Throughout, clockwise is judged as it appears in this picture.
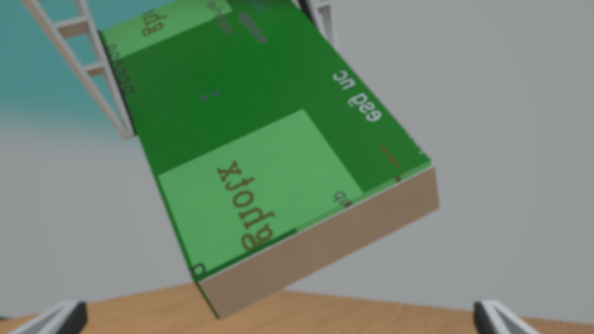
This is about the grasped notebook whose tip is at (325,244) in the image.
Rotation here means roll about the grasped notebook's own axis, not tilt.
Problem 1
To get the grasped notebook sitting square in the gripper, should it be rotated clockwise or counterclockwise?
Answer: Clockwise
